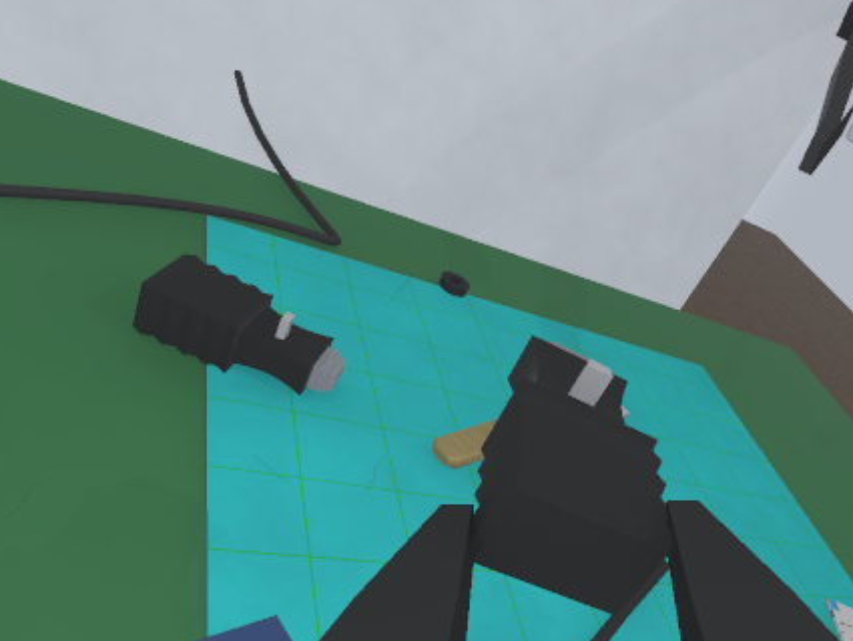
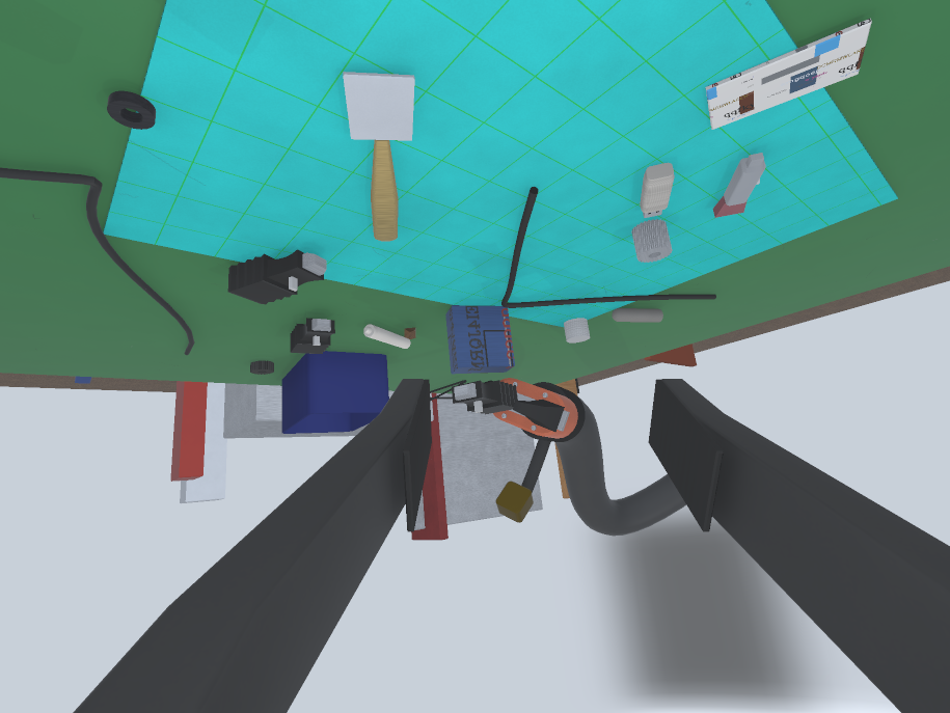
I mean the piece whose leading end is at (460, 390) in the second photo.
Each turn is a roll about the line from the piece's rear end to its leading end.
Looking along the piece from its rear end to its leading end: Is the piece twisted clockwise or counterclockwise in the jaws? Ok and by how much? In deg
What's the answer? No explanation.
Clockwise, 29°
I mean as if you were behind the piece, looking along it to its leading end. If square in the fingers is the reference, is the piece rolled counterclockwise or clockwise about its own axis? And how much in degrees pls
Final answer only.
Clockwise, 29°
